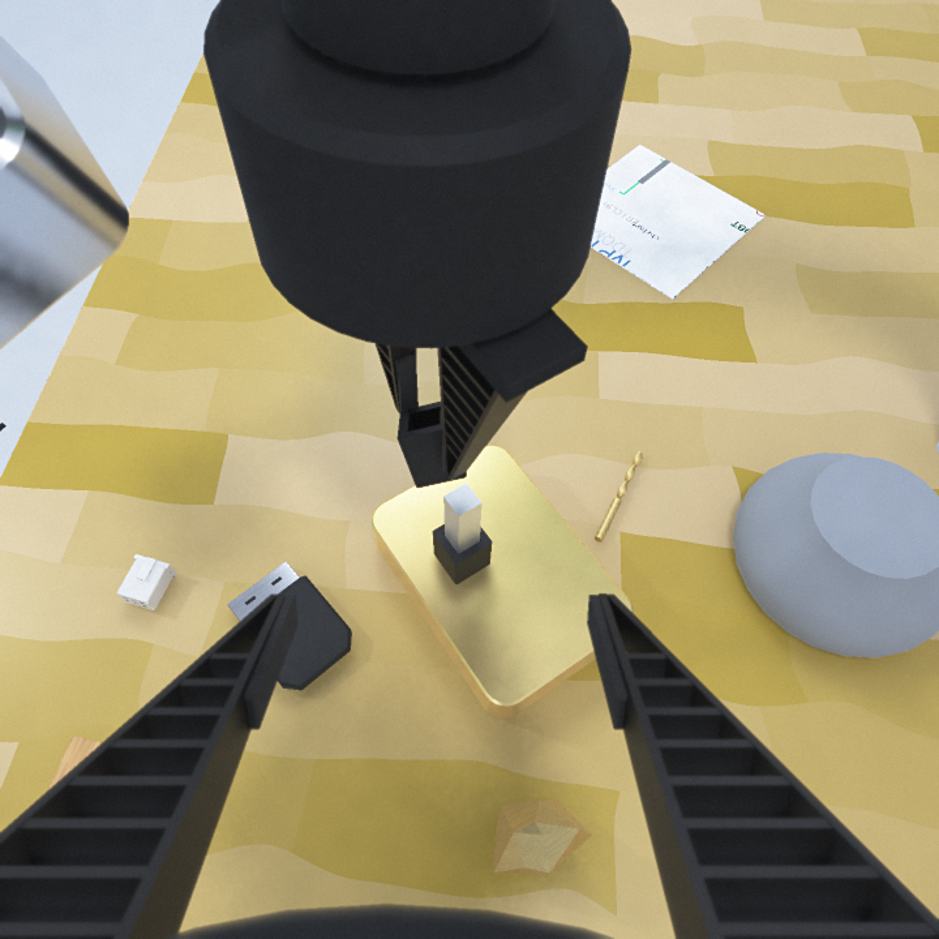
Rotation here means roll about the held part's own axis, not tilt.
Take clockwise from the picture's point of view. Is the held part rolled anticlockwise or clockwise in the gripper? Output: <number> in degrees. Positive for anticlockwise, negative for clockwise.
-30
